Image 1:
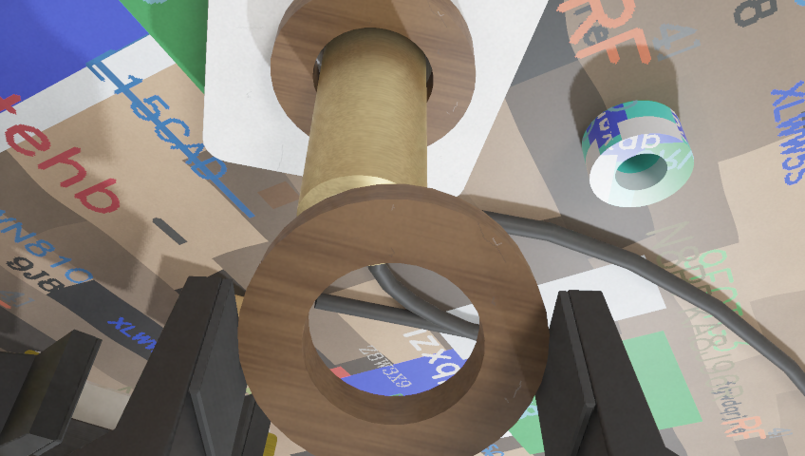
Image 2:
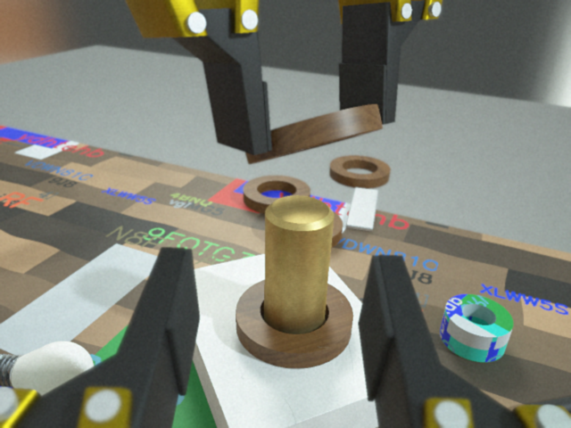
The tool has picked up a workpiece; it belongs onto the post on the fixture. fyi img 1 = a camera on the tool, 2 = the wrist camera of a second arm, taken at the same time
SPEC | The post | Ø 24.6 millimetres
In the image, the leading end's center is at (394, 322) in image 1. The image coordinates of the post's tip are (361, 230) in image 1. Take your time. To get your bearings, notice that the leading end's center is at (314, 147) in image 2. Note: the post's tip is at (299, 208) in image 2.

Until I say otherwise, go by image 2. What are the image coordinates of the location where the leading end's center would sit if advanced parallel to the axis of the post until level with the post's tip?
(311, 202)

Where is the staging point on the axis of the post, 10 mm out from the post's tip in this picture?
(301, 183)

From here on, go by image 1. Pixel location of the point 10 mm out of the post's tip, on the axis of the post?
(358, 272)

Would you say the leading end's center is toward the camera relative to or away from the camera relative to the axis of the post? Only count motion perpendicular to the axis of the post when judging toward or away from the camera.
toward

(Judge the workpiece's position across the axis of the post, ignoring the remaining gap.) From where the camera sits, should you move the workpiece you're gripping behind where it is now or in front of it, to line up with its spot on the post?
Behind

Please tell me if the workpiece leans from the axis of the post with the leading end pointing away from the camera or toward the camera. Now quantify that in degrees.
away, 28°

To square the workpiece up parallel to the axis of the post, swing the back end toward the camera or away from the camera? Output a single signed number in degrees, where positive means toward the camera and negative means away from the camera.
-28

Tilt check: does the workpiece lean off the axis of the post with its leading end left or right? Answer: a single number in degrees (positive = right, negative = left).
+1

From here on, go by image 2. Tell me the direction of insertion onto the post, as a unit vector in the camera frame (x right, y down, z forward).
[-0.03, 0.87, 0.48]

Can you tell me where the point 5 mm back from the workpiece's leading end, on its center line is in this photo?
(311, 132)

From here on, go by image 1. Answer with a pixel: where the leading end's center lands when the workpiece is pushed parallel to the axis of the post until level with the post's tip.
(397, 225)

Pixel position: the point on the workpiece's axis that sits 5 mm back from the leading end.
(393, 337)

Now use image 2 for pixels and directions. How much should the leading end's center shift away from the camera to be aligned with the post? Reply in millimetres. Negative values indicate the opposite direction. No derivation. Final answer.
-5.5

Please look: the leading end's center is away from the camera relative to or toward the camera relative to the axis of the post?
away

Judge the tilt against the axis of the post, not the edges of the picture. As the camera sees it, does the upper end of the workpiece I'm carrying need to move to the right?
Yes
